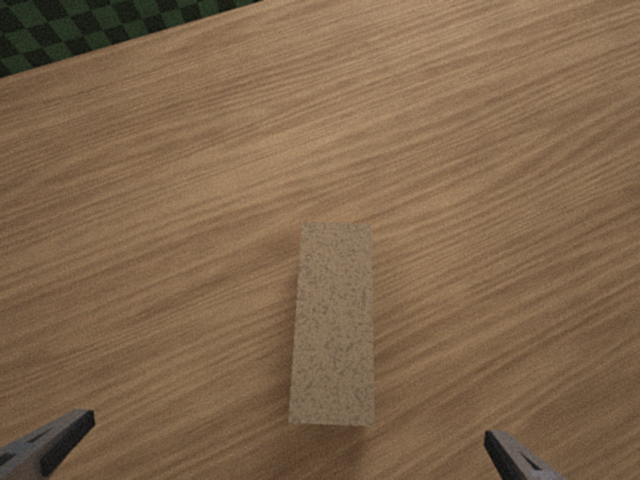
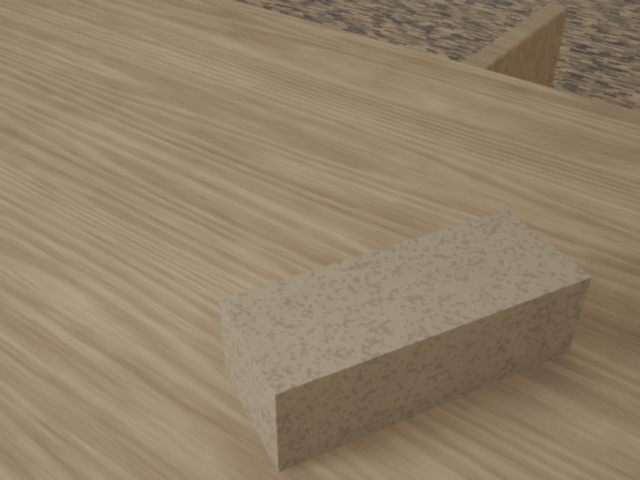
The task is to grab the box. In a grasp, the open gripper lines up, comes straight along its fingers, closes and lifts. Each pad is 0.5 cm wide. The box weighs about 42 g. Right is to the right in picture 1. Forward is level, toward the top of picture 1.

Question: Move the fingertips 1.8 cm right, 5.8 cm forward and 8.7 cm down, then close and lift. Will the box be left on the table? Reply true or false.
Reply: false

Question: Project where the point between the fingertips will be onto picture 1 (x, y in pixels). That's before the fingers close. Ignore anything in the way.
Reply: [335, 298]

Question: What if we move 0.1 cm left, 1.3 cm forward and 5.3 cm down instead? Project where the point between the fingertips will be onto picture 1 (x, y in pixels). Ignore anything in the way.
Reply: [297, 379]
